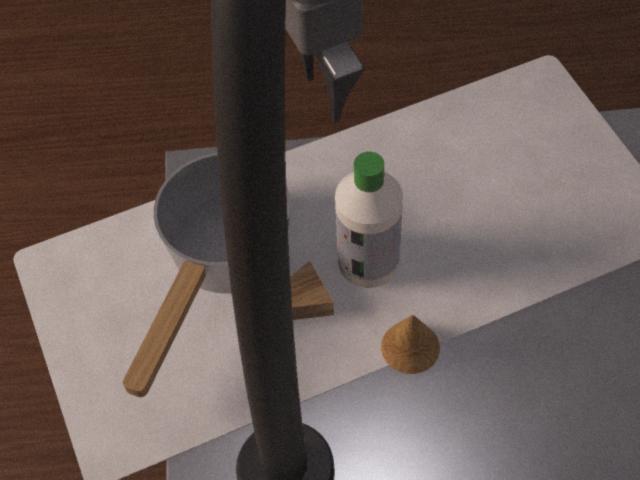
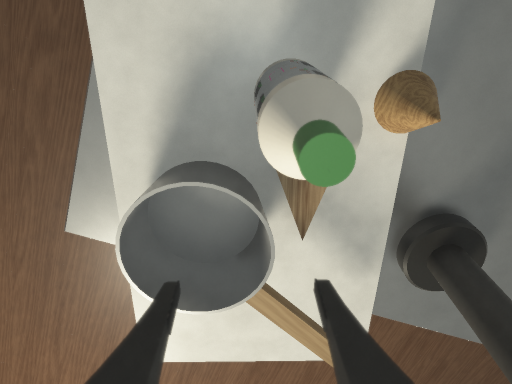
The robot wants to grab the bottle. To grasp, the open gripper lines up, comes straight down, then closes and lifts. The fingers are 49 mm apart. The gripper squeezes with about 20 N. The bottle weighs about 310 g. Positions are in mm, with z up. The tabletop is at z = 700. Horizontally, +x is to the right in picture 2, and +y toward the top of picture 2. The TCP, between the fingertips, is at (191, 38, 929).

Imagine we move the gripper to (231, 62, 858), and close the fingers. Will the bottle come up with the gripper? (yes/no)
yes

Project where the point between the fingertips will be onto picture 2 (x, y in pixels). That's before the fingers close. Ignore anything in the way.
(322, 156)

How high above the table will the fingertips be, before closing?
158 mm
